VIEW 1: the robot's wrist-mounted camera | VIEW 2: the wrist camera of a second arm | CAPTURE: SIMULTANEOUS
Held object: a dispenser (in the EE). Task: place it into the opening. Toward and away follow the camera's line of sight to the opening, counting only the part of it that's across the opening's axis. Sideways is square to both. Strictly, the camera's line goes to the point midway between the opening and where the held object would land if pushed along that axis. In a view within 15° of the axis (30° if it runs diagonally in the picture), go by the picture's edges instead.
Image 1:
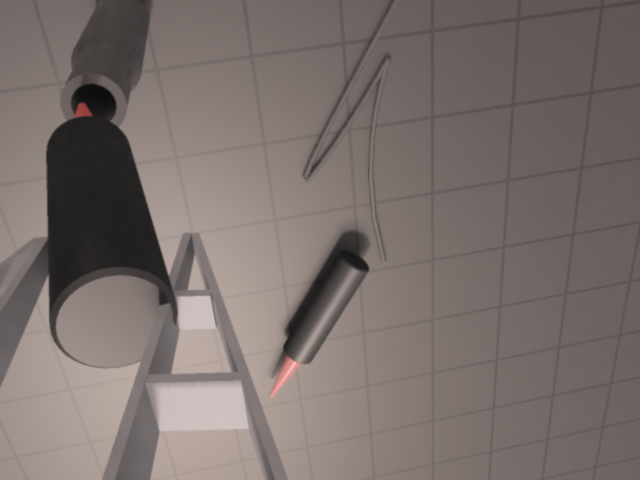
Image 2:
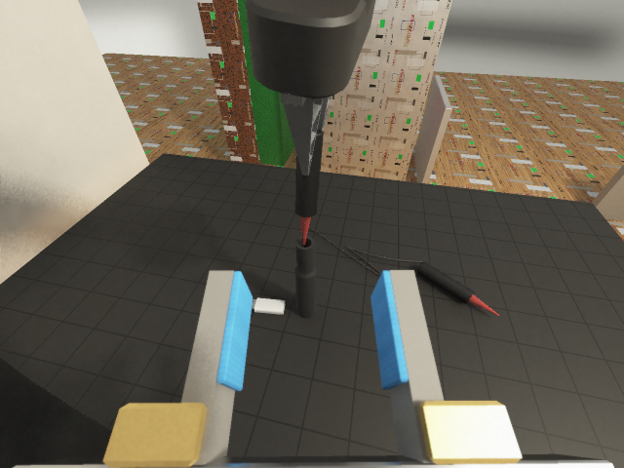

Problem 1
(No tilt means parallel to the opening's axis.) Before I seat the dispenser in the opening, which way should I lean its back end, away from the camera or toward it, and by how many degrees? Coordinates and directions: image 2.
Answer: Toward the camera, by 8 degrees.

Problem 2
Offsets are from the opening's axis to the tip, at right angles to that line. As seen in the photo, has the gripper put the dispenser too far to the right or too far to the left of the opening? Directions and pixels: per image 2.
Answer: It has put it too far to the left.

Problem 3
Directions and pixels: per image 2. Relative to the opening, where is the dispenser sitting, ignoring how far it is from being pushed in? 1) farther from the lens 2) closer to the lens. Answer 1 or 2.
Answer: 2

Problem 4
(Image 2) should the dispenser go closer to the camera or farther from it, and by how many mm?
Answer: farther from the camera, 3.0 mm

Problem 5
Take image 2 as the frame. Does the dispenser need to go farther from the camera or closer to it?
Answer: Farther from the camera, by 3.0 mm.

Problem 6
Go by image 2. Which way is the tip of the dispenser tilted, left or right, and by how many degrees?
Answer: Left, 4 degrees
